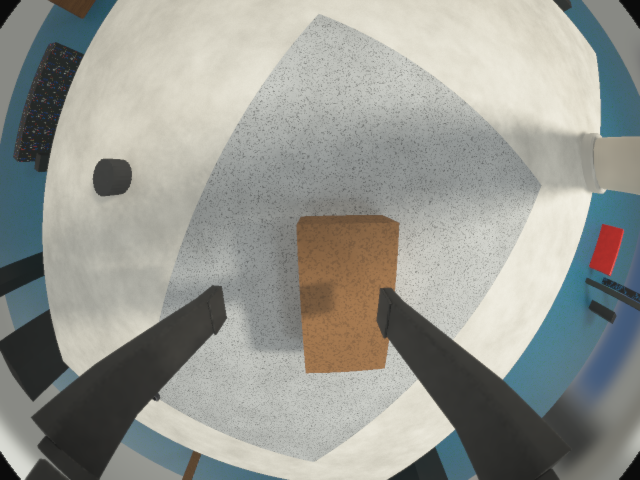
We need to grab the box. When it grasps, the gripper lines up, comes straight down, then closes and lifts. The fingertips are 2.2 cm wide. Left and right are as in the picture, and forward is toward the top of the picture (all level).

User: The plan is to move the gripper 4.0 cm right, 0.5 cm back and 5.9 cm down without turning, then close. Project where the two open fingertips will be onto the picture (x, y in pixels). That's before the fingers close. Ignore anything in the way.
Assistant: [297, 276] and [406, 275]

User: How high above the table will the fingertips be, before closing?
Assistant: 0.7 cm

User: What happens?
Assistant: It's held firmly, and lifts cleanly.
